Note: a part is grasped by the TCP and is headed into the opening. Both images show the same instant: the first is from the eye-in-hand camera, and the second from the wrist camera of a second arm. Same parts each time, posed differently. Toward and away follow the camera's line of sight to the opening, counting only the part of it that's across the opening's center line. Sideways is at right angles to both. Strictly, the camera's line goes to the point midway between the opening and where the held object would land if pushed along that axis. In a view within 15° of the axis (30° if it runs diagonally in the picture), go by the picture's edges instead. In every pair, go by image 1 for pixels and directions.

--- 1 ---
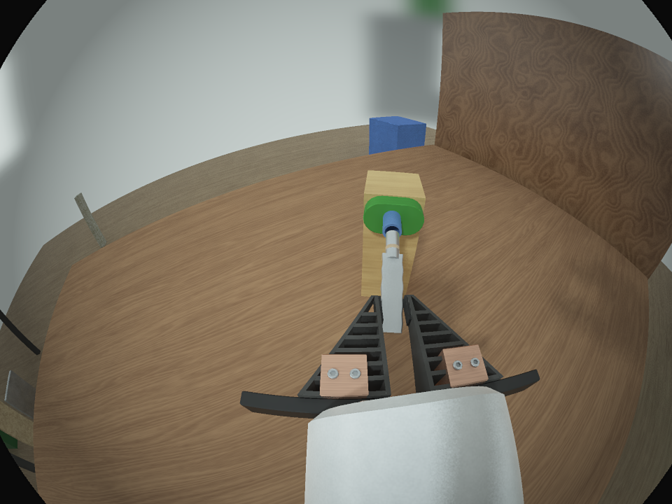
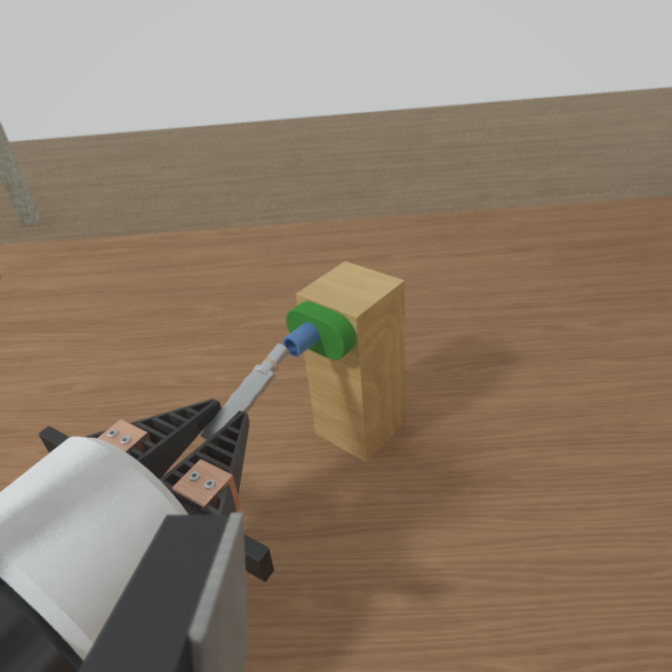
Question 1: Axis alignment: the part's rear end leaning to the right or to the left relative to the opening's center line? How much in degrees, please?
Left, 0.4 degrees

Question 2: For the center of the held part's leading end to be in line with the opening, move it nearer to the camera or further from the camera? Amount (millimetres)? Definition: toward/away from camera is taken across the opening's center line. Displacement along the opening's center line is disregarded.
Further, 2.1 mm

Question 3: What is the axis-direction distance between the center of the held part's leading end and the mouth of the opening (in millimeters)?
4.9 mm

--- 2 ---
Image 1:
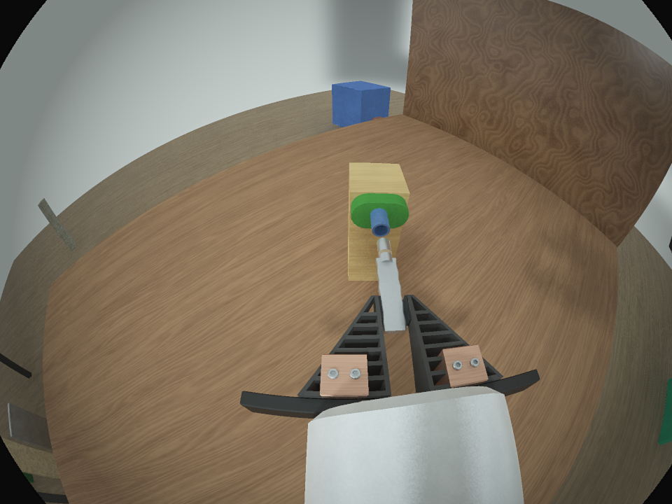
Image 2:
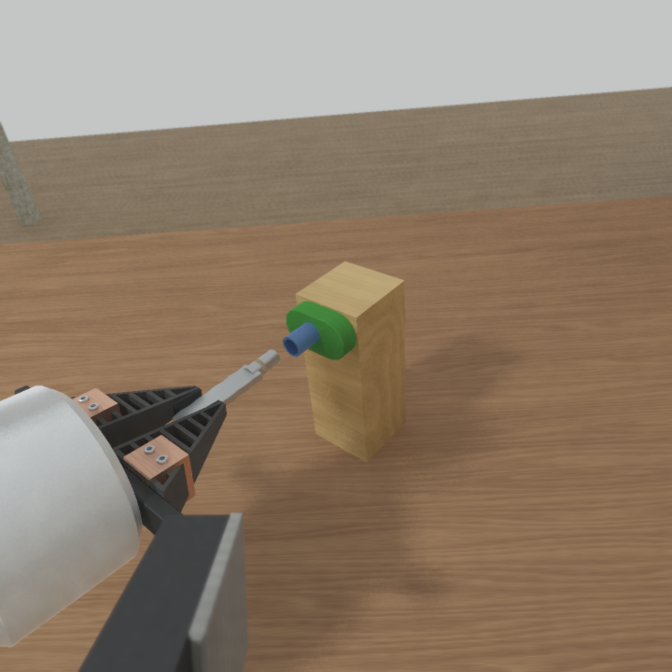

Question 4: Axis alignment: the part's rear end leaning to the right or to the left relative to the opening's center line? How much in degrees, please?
0.0 degrees

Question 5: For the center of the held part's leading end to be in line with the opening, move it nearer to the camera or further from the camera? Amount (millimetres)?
Further, 1.6 mm

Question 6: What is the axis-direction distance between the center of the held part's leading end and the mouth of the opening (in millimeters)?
11.6 mm

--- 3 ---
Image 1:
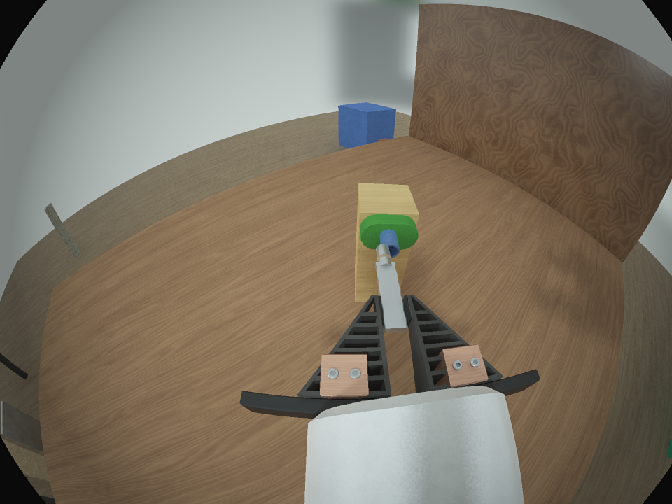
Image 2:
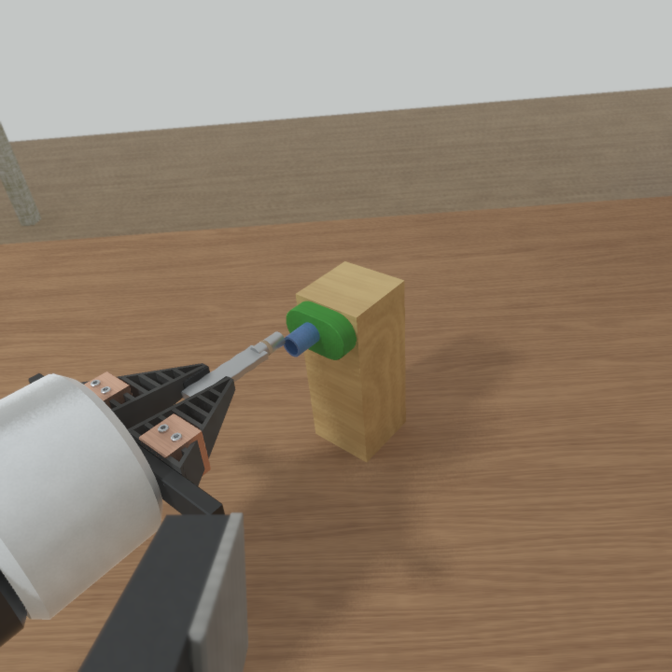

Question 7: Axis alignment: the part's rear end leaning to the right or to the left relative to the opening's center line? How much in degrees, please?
Right, 1.9 degrees

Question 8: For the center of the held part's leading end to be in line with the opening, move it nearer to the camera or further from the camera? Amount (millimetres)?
Further, 5.2 mm

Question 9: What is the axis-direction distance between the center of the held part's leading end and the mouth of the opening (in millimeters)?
1.5 mm

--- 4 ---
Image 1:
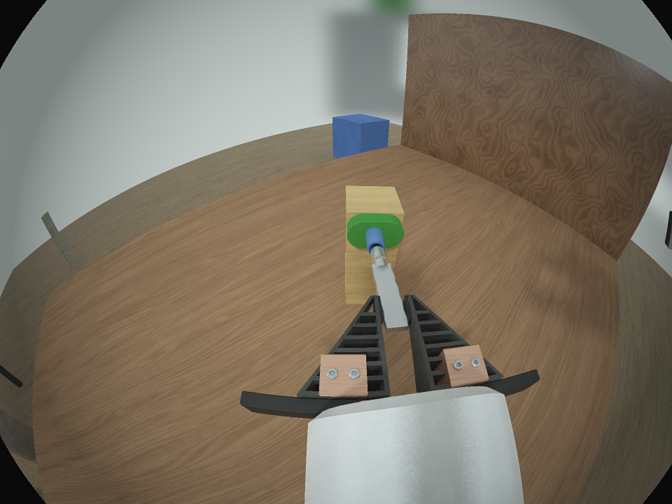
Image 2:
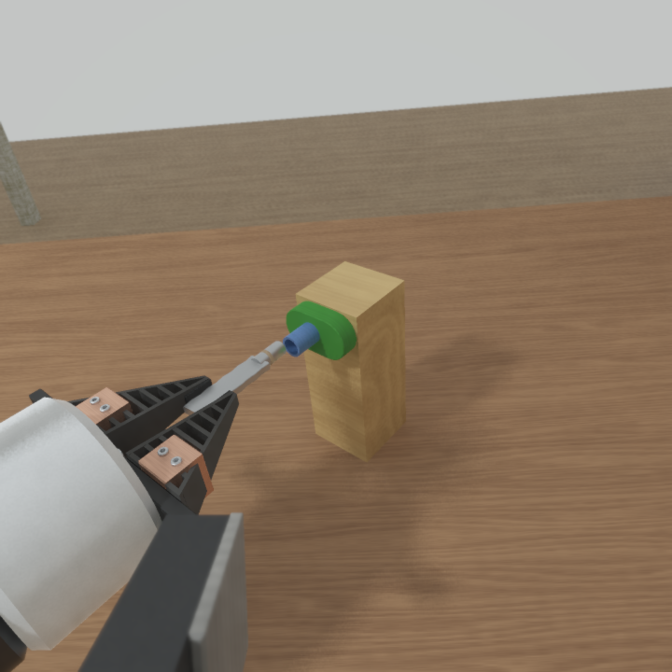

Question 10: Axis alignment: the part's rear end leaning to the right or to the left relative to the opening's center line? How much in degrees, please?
Right, 4.4 degrees

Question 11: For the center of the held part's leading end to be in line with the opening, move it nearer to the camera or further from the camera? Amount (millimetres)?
Further, 3.8 mm

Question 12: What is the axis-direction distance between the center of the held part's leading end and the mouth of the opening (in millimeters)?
6.7 mm

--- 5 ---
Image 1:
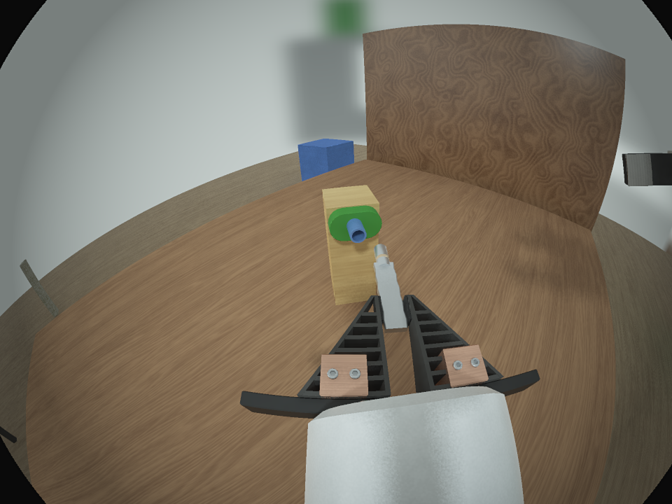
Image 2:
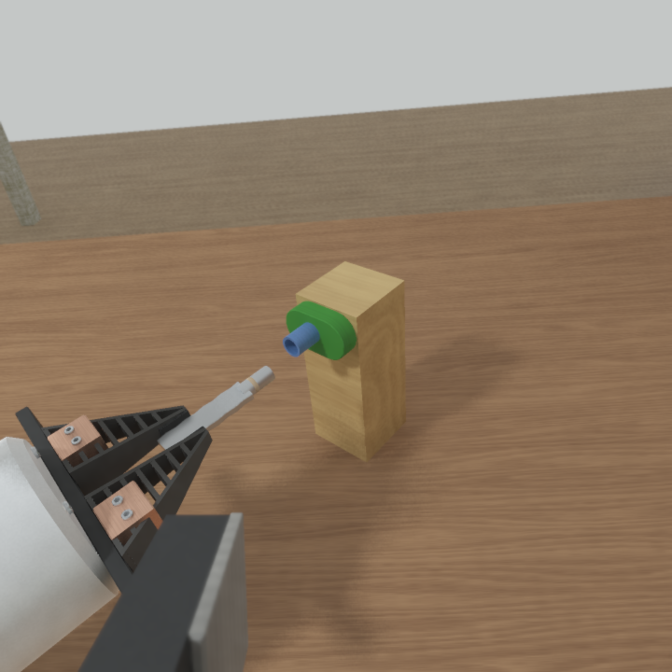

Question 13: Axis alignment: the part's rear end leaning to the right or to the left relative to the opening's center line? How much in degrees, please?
Left, 8.7 degrees

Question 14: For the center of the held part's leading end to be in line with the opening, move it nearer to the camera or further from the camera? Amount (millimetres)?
Further, 0.4 mm

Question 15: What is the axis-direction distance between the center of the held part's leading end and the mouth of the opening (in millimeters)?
23.6 mm

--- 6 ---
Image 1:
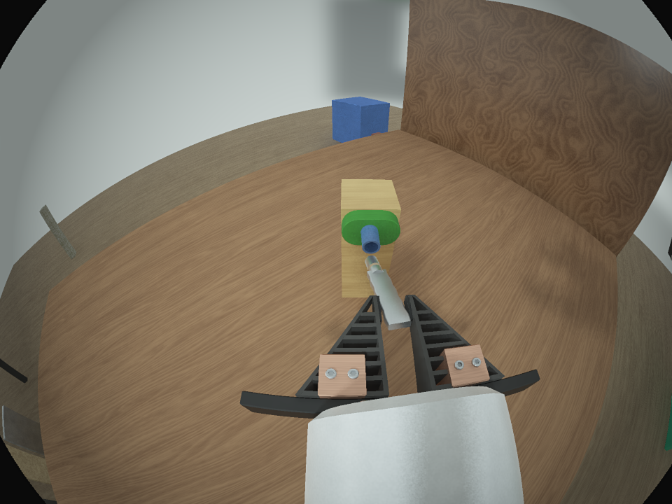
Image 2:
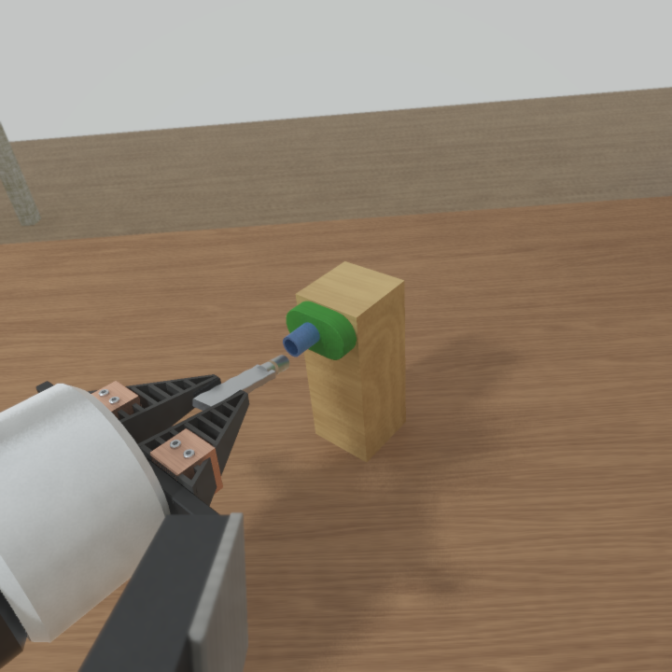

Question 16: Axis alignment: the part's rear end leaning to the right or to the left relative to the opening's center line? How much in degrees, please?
Right, 10.5 degrees

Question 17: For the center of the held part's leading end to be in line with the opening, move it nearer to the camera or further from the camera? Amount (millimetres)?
Nearer, 5.5 mm

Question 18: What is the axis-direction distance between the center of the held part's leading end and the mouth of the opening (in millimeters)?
6.4 mm
